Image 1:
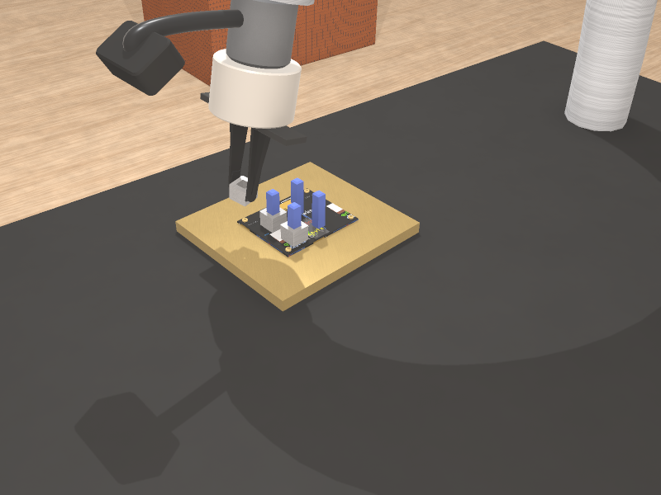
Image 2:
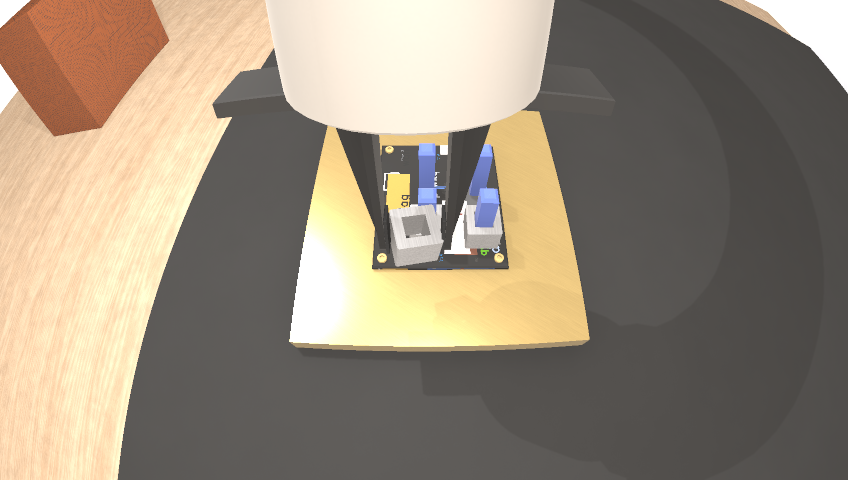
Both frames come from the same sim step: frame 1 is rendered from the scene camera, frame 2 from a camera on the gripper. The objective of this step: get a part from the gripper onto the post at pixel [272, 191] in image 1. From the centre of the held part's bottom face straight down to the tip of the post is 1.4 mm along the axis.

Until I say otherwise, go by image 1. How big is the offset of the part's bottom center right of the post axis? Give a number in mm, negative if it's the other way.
-27.2

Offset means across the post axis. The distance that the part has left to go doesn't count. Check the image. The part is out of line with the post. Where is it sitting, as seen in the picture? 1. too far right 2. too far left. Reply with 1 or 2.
2

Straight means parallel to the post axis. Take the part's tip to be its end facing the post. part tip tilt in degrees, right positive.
-4

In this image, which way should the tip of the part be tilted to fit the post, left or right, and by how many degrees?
Right, 4 degrees
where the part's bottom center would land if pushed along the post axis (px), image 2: (412, 246)

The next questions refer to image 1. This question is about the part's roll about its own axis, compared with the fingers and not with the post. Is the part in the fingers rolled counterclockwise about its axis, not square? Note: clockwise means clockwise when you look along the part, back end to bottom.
yes
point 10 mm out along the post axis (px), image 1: (272, 181)
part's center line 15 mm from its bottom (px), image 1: (243, 184)
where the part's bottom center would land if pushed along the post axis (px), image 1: (243, 199)

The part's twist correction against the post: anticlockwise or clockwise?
The twist correction is clockwise.

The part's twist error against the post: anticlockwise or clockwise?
The twist error is anticlockwise.

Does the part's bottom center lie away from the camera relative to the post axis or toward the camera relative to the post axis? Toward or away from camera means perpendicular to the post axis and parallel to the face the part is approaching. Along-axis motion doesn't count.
toward

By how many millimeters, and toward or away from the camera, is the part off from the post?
12.4 mm toward the camera.
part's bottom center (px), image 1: (243, 197)
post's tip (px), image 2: (427, 193)
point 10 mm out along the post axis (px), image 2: (427, 180)
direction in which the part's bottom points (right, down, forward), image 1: [-0.10, 0.75, 0.65]

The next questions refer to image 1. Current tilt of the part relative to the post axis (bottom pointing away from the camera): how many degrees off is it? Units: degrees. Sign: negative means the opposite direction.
5

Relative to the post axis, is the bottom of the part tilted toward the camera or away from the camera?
away
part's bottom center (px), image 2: (412, 244)
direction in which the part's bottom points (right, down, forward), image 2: [-0.11, 0.49, 0.86]

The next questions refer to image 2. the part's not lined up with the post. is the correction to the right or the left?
to the right

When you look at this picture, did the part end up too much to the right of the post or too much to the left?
left
